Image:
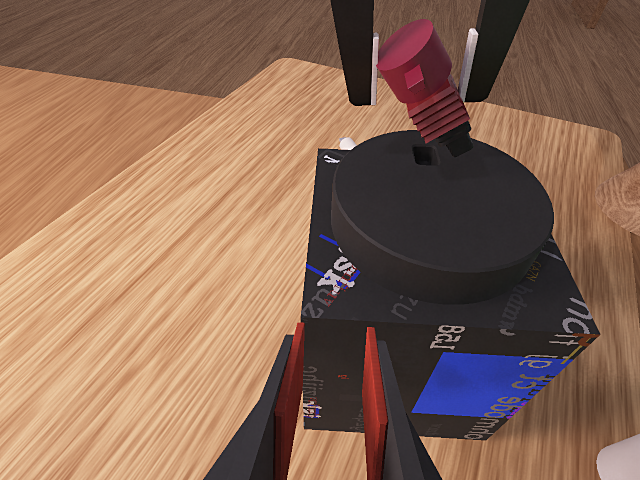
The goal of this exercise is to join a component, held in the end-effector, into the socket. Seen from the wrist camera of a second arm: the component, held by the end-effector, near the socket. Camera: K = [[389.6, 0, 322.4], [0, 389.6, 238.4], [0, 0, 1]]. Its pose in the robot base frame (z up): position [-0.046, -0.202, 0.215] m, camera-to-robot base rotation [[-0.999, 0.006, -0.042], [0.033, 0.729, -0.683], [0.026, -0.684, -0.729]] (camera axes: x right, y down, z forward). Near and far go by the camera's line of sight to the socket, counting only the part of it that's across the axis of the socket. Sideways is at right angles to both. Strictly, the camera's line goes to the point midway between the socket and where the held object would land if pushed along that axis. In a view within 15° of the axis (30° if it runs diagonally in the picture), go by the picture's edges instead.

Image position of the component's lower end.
(460, 144)
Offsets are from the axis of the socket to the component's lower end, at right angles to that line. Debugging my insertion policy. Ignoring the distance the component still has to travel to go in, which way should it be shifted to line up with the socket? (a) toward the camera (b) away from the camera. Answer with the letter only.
b
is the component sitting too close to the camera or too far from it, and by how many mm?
too close to the camera, 8 mm
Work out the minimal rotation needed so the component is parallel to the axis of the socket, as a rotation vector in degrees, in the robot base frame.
[-3, -39, 0]
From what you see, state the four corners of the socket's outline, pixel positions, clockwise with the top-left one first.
(412, 144), (434, 145), (439, 164), (416, 163)
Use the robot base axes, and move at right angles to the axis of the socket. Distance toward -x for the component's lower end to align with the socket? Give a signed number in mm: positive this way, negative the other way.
-7
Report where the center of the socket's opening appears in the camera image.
(425, 154)
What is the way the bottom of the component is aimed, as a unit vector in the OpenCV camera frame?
[0.61, 0.57, 0.56]
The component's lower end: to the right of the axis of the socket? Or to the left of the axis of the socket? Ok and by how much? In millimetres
11 mm right
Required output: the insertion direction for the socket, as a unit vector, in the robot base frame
[0.00, 0.00, -1.00]
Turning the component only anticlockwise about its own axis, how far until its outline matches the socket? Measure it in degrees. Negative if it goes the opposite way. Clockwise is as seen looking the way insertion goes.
-0.4
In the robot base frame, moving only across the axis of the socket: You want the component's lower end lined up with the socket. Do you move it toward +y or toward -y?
-y
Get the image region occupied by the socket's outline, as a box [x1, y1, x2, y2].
[412, 144, 439, 164]
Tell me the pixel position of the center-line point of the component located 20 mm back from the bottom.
(435, 101)
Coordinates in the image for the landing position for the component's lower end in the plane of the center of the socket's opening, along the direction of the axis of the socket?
(451, 172)
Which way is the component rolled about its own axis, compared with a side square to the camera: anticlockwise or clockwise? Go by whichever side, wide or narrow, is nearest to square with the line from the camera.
clockwise
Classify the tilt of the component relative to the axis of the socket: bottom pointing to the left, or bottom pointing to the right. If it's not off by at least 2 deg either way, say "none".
right
